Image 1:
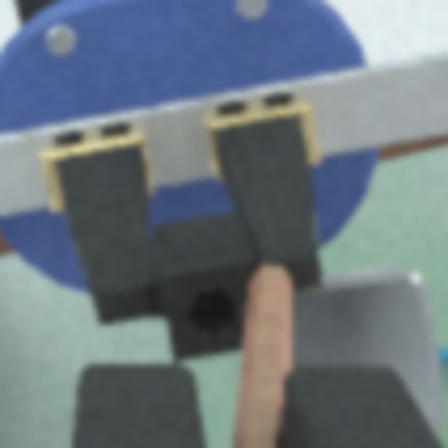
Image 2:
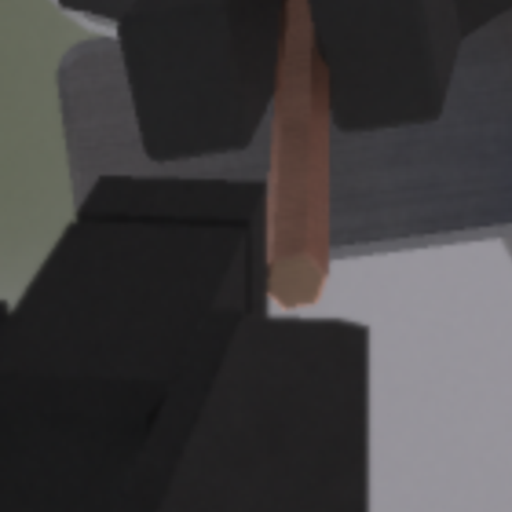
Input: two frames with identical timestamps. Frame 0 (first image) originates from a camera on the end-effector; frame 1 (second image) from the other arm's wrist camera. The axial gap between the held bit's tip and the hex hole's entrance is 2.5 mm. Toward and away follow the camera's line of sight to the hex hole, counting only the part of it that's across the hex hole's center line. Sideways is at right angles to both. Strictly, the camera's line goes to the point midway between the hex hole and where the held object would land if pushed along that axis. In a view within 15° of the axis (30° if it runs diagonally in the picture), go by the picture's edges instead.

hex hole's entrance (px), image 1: [213, 312]
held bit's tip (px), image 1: [271, 281]
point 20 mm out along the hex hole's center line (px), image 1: [229, 386]
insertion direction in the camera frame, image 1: [0.01, -0.24, 0.97]
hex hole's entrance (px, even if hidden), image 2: [184, 251]
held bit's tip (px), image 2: [295, 282]
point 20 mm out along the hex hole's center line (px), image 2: [250, 122]
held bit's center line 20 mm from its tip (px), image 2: [300, 134]
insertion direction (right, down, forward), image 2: [-0.07, 0.21, -0.98]
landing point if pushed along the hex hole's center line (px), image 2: [288, 301]
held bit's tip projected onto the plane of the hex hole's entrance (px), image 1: [268, 274]

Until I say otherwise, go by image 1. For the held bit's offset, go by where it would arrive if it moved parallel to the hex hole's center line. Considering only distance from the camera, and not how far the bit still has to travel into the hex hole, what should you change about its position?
Move it farther from the camera

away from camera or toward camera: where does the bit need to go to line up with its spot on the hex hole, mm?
away from camera, 1.8 mm

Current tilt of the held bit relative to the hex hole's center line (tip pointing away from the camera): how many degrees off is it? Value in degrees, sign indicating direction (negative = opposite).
-2.0

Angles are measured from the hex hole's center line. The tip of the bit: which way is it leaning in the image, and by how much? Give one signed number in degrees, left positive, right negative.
-7.6°

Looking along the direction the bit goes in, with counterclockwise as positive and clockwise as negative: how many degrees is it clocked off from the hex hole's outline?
-11.3°

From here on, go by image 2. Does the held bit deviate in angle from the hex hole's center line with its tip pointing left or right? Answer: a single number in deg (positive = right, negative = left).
+7.9

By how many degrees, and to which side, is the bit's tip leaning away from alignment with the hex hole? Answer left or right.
7.9 degrees, right
